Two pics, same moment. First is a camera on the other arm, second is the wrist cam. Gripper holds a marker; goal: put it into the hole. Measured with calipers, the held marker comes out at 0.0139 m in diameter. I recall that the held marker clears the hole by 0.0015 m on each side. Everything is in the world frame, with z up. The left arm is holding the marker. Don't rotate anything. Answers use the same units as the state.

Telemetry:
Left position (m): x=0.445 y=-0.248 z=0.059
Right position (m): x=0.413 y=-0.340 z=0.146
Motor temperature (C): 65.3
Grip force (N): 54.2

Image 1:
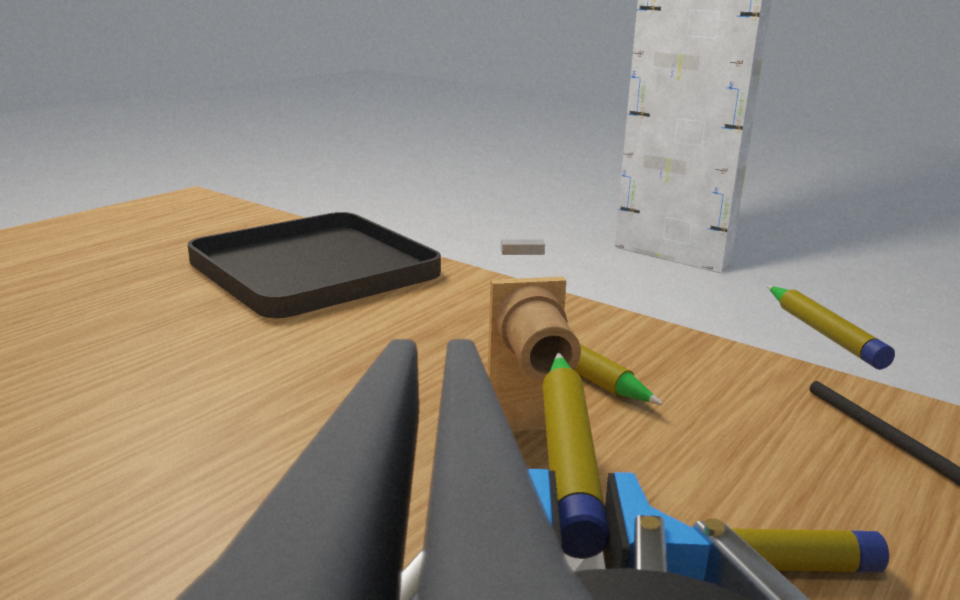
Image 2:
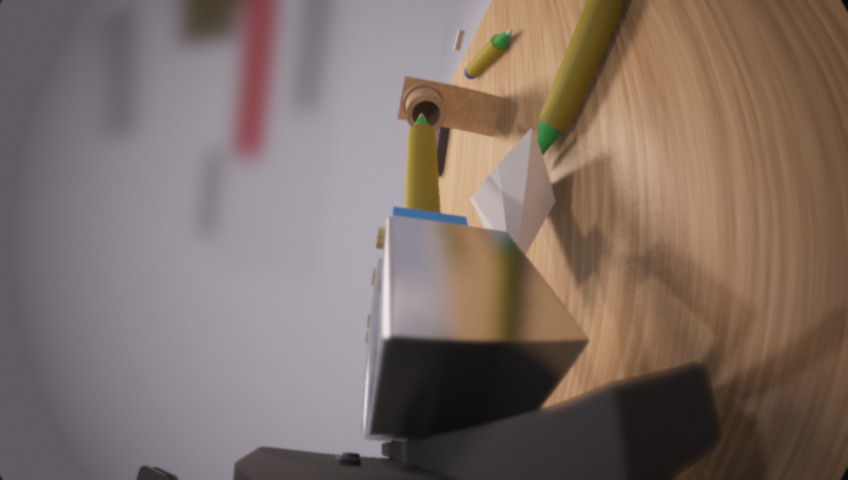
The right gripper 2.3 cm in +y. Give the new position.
x=0.413 y=-0.317 z=0.146
